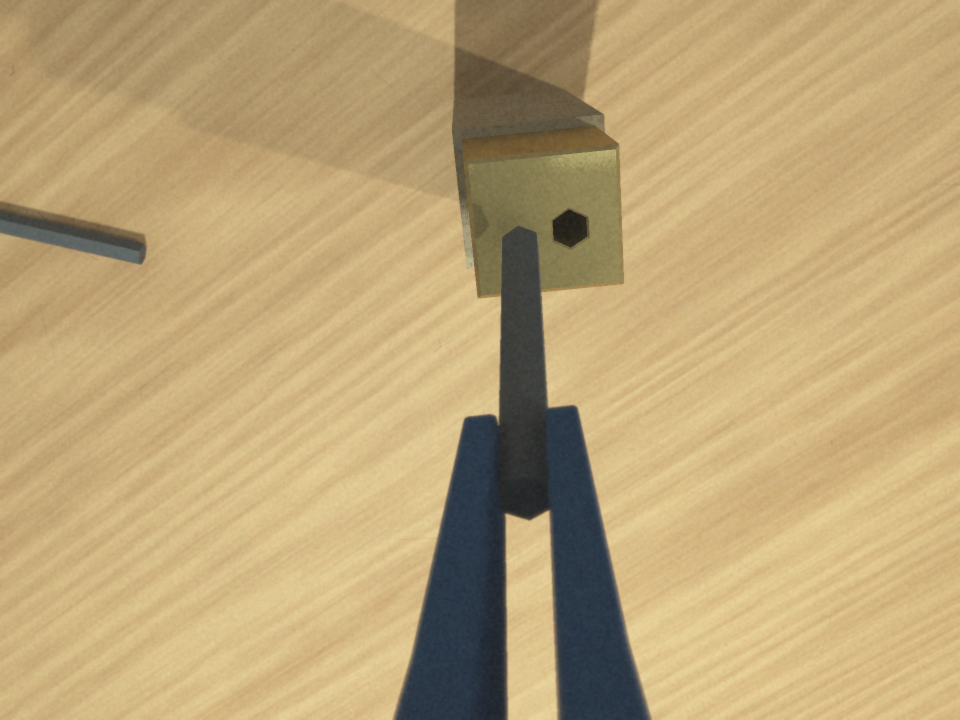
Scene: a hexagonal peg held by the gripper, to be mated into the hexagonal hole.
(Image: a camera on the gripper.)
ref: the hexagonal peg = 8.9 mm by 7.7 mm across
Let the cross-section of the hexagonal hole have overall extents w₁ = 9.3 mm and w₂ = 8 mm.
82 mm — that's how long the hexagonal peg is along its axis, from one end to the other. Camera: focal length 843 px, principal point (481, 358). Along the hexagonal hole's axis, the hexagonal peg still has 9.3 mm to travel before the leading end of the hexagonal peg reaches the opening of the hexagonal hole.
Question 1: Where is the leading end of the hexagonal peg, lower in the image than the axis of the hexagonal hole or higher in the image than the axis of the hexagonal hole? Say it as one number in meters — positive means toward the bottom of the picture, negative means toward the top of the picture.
0.0011
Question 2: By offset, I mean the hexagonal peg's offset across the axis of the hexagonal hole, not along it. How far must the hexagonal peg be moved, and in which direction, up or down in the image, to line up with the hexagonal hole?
1.1 mm up
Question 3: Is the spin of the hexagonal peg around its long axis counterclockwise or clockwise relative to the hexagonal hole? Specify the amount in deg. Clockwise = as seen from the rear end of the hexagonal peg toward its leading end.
4° counterclockwise
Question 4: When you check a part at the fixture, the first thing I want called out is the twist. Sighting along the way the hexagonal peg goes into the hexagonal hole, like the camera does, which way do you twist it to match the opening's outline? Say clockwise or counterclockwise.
clockwise
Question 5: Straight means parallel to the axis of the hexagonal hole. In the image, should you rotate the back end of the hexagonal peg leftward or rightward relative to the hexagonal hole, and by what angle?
Rightward, 3°
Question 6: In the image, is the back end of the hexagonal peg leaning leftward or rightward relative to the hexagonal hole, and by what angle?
Leftward, 3°
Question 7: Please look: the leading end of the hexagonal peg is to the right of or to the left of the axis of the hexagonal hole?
left
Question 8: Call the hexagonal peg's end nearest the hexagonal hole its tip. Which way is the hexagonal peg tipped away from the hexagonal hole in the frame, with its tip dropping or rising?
rising
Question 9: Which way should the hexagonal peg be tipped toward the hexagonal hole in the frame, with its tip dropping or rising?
dropping
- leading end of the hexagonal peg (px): (520, 243)
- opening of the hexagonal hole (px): (570, 229)
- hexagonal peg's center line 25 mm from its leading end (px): (521, 300)
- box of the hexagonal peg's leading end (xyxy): [502, 226, 538, 260]
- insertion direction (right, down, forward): [-0.03, -0.37, 0.93]
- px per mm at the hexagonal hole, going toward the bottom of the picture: 4.2
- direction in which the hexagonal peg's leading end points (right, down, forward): [0.03, -0.57, 0.82]
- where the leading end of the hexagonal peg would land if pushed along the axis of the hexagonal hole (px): (518, 233)
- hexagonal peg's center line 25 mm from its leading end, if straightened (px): (529, 274)
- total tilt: 13°
